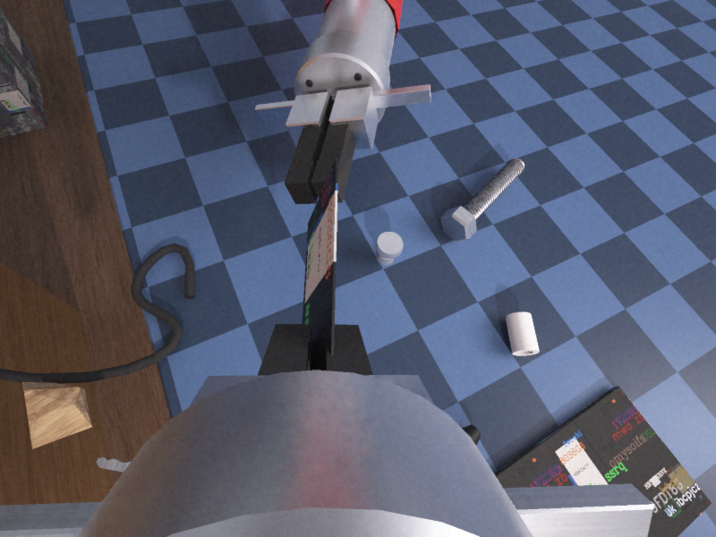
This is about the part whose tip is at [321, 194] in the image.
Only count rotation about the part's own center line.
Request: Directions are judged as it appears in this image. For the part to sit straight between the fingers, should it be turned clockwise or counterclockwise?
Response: Counterclockwise
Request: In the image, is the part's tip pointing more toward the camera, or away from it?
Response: Away
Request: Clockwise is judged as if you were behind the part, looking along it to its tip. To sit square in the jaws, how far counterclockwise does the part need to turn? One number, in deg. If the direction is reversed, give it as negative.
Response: 13
